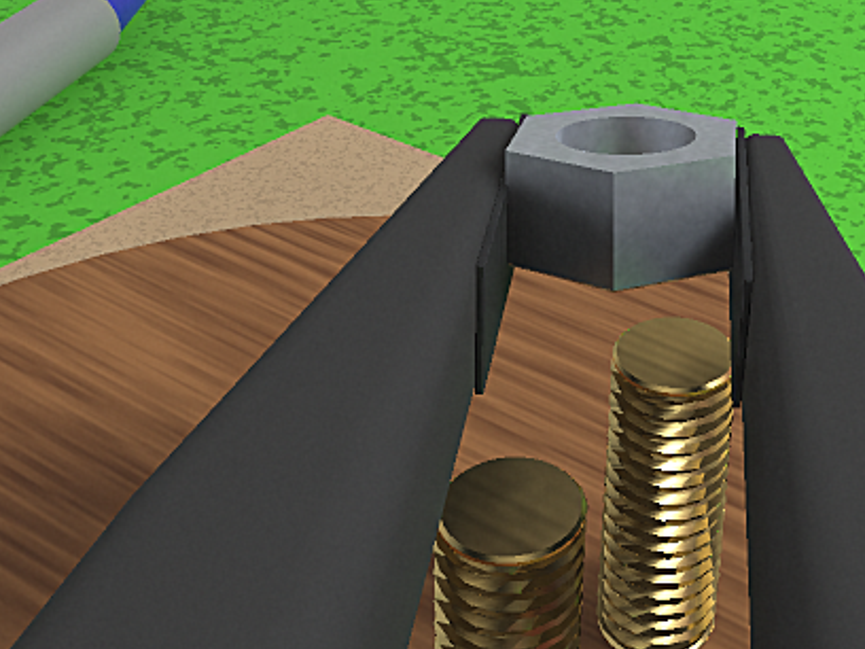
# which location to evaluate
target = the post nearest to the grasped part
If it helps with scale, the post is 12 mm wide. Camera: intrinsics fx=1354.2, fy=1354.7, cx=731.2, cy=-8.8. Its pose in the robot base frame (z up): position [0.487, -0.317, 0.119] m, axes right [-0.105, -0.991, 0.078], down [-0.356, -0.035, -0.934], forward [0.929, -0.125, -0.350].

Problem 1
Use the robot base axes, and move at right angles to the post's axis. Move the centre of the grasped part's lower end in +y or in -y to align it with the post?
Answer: -y
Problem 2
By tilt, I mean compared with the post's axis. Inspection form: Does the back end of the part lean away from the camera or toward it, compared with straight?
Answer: The back end leans 11° away from the camera.
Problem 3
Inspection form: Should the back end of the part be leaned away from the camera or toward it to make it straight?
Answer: The back end should be leaned 11° toward the camera.
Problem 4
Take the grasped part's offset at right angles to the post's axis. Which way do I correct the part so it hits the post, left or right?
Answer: right
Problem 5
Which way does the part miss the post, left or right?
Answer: left
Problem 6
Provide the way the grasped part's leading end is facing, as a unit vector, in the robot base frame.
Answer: [-0.19, -0.04, -0.98]
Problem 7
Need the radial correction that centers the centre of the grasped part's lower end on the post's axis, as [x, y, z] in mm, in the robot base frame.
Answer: [-0.1, -5.2, 0.0]
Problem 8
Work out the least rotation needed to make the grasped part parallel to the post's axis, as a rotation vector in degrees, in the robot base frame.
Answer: [2, -11, 0]
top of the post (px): (675, 351)
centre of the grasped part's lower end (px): (625, 245)
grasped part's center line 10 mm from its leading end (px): (626, 136)
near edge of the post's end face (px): (674, 390)
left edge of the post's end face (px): (613, 347)
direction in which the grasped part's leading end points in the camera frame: [-0.02, 0.99, 0.17]
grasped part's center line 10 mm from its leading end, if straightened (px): (631, 145)
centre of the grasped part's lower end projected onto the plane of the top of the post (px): (619, 350)
